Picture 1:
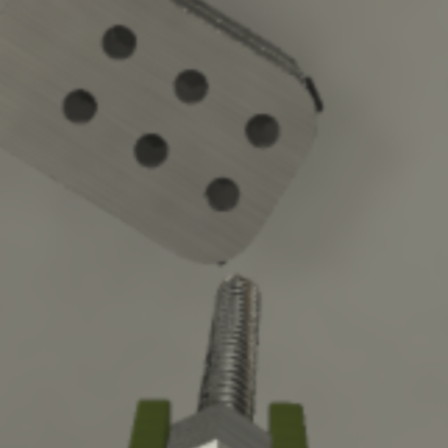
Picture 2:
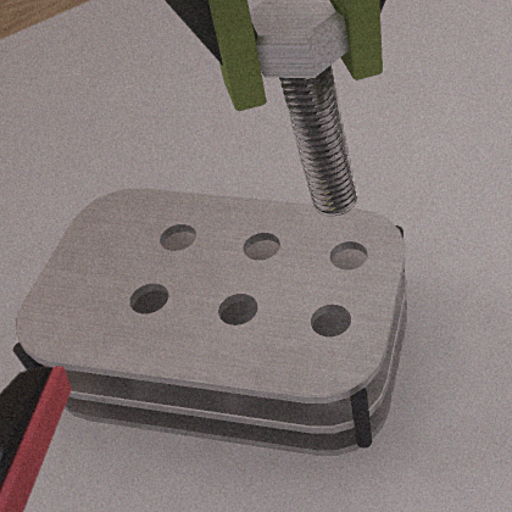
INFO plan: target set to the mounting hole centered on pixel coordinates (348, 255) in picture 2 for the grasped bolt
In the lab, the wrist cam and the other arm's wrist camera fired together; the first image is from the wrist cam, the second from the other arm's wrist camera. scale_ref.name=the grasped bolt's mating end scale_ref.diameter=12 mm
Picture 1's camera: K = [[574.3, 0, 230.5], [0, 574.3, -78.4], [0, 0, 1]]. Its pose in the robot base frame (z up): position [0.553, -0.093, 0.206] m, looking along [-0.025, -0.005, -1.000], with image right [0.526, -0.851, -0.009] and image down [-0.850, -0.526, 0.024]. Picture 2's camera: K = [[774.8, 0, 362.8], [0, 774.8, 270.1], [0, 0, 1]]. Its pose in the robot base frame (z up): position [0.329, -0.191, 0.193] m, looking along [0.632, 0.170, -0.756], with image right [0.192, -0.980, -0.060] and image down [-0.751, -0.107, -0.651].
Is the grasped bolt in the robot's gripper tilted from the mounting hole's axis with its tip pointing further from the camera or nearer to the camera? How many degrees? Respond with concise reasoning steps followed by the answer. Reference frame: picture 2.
If it were straight, the grasped bolt would be seen about 46° from end-on
It's seen about 45° from end-on
Its back end leans 46 - 45 = 1° nearer to the camera, so its tip points further from the camera
Answer: Further, 1°
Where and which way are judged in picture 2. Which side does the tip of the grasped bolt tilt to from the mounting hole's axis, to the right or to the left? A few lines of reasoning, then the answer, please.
Tip at [335, 200]
50 mm back along its center line: [295, 32]
If it were straight, that would be at [314, 27]
The difference has a component of 18.9 px to the left
At about 4.84 px/mm, that's 18.9 / 4.84 = 3.9 mm
Its back end leans asin(3.9 / 50) = 4° that way, so its tip points to the right
Answer: Right
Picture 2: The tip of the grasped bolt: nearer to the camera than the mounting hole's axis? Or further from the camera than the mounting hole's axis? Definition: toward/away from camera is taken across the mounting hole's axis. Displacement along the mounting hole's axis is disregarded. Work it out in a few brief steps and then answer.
Picture 2: tip at [335, 200], mounting hole at [348, 255]
Picture 1: tip at [238, 295], mounting hole at [262, 130]
Let g be the gap along the axis, d the offset away from picture 2's camera, and s the offset to the right in picture 2
s ≈ -2.0 mm
In picture 2 it looks 14.2 mm out along the axis: 0.67 g + 0.74 d = 14.2
In picture 1 it looks 40.2 mm out along the axis: 0.37 g - 0.87 d + 0.34 s = 40.2
Solving: g = 49.7 mm, d = -25.8 mm
Answer: Nearer
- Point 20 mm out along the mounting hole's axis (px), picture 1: [265, 155]
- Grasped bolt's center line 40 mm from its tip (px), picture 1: [223, 430]
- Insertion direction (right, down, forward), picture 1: [0.01, -0.02, 1.00]
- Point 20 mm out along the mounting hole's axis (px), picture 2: [343, 212]
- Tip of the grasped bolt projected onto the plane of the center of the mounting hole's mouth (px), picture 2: [349, 319]
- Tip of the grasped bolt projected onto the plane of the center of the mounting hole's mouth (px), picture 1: [238, 199]
